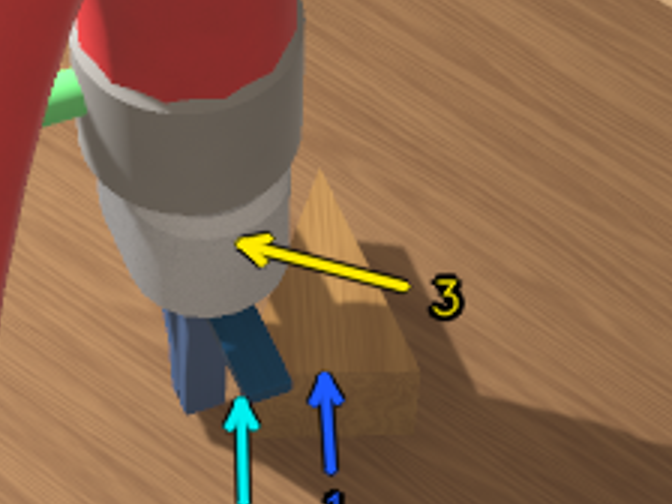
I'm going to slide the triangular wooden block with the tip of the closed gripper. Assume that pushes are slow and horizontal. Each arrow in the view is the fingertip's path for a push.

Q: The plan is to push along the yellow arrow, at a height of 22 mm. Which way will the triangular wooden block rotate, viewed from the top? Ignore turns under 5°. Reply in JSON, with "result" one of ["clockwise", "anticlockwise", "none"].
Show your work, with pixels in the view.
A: The push goes from (404, 286) to (242, 243).
In the view, it goes mostly left.
The center of mass is at (324, 335).
The push's line passes above the center of mass.
Pushing left, above the center of mass, turns it counterclockwise.
Answer: {"result": "anticlockwise"}
